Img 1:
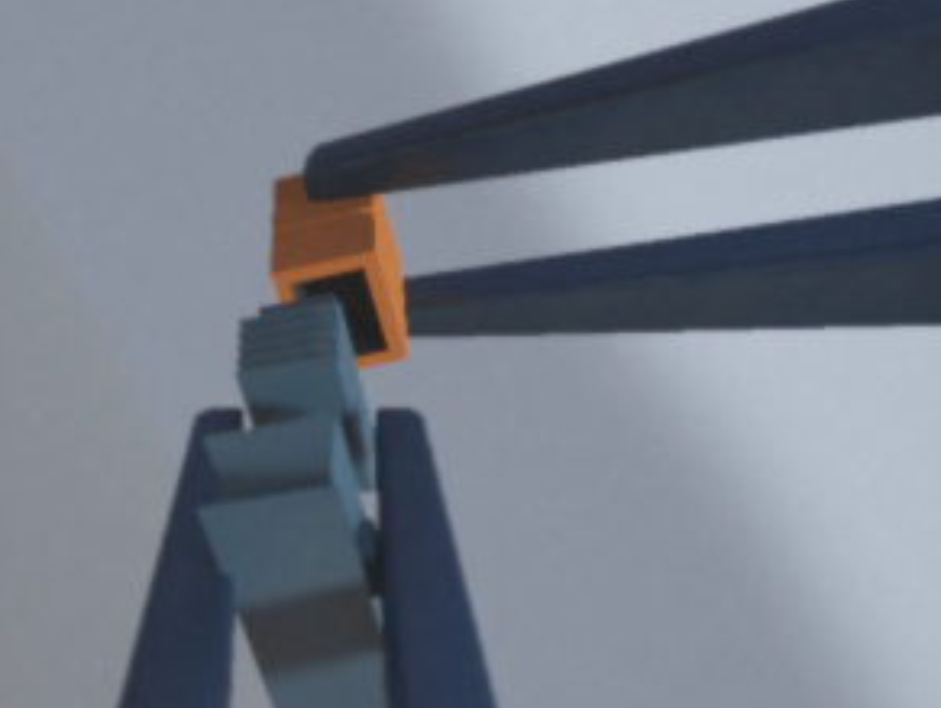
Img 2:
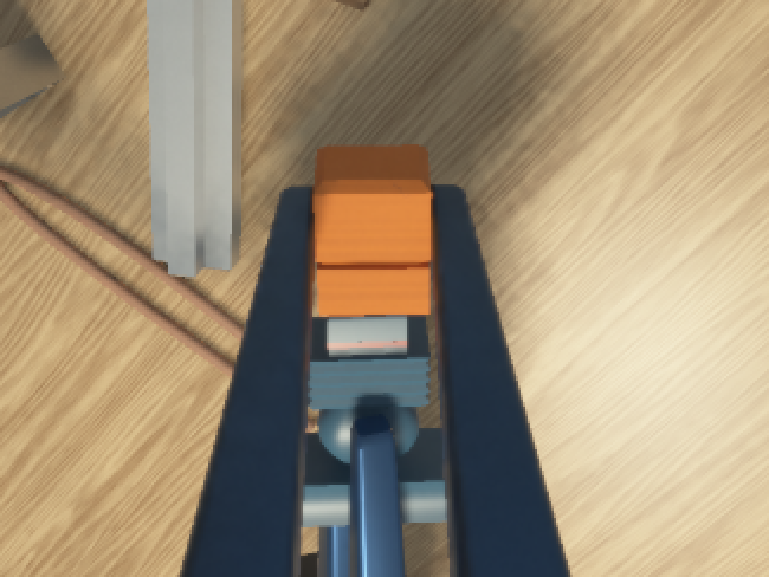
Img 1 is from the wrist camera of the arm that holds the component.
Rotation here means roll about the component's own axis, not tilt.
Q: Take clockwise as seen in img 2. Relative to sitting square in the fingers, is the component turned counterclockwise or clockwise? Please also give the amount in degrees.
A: clockwise, 12.8 degrees

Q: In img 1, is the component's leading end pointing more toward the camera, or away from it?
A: away

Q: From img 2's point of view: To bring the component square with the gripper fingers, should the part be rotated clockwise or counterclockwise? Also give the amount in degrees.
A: counterclockwise, 12.8 degrees

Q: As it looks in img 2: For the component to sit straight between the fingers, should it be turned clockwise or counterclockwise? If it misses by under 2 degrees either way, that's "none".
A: counterclockwise

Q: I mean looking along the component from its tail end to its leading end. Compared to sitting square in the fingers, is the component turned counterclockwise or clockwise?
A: counterclockwise
